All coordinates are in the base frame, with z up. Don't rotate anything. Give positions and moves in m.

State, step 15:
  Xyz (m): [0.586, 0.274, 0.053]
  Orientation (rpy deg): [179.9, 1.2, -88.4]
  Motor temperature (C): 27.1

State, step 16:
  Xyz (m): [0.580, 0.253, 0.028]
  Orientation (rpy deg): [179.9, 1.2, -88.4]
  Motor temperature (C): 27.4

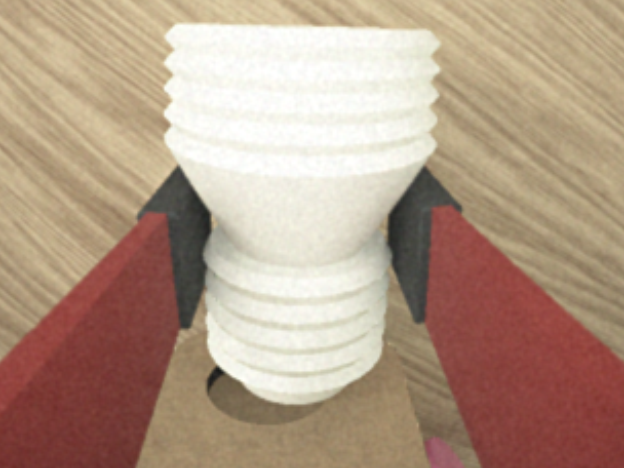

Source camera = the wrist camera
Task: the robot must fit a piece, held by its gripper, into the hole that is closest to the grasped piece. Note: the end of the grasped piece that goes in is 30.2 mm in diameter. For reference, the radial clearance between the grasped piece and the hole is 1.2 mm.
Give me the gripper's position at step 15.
[0.586, 0.274, 0.053]
